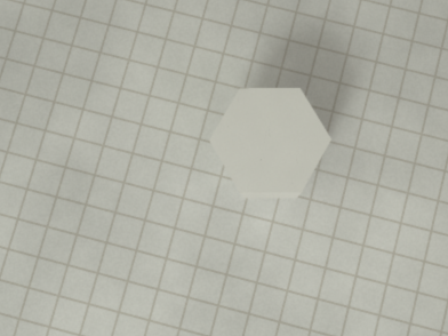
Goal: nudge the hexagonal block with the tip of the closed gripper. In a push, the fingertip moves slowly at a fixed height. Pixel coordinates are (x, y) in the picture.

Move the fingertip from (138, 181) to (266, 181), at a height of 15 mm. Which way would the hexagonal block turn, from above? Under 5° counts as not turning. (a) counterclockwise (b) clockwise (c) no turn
a
